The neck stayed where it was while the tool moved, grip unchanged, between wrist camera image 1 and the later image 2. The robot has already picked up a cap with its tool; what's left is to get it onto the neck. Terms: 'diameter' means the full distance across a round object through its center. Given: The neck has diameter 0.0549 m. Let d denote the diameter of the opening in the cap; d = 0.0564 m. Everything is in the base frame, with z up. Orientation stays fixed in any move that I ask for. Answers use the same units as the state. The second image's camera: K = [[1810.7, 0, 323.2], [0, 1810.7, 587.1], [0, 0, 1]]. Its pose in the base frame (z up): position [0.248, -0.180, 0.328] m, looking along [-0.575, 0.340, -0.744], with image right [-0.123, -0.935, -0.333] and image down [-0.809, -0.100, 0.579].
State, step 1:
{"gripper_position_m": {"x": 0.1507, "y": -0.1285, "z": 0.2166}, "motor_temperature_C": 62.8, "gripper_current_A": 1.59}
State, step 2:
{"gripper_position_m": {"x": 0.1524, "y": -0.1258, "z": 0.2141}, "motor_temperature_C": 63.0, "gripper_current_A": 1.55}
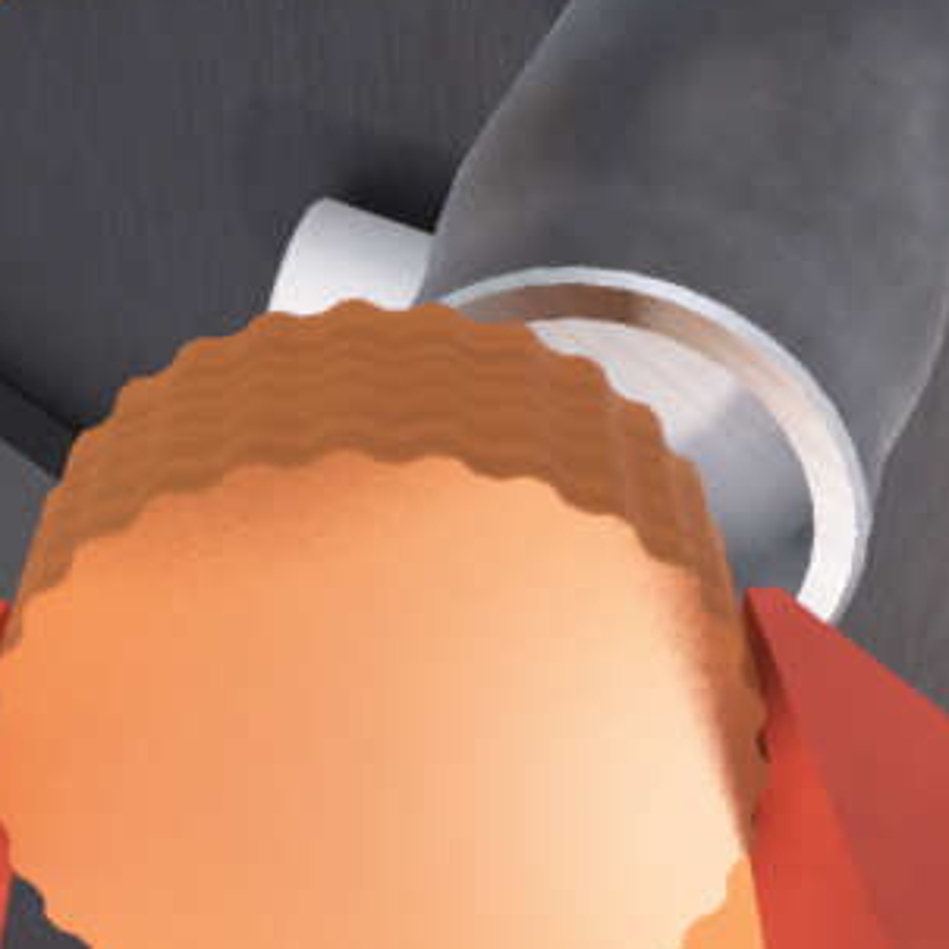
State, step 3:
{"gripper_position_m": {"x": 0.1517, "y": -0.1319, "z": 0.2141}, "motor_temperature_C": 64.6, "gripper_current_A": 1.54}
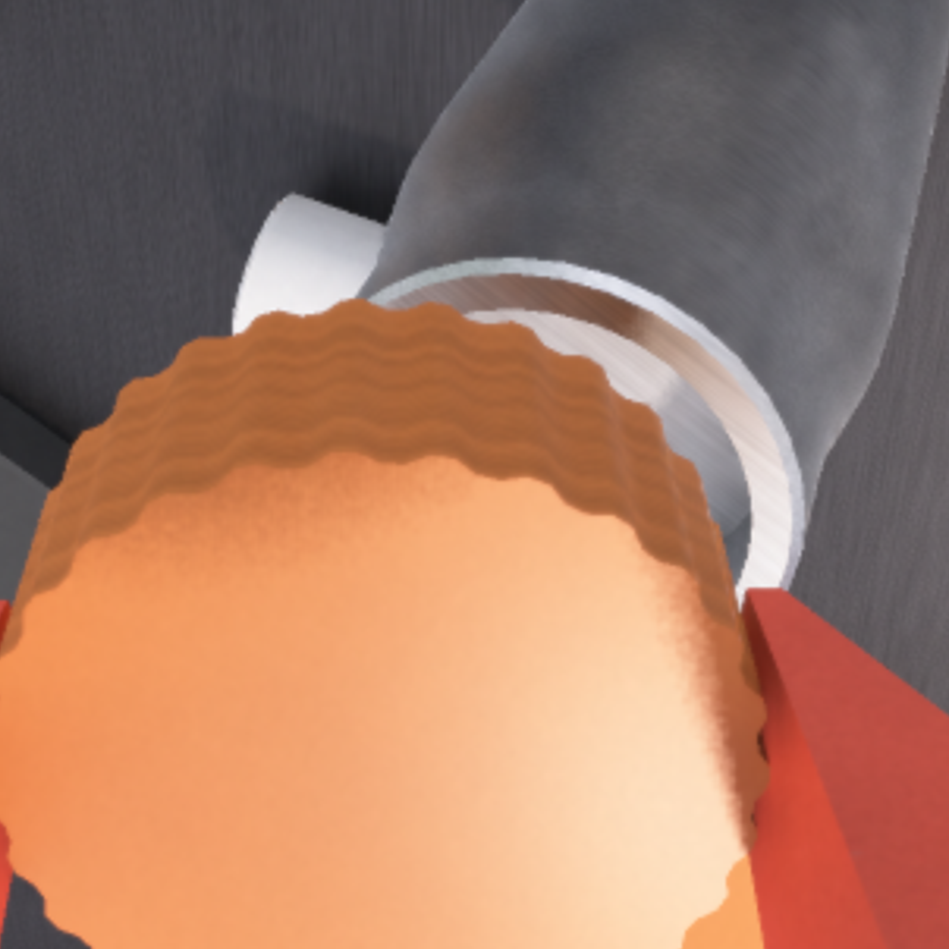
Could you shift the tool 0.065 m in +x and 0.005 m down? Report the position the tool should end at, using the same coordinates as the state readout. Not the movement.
{"x": 0.2167, "y": -0.1319, "z": 0.2091}
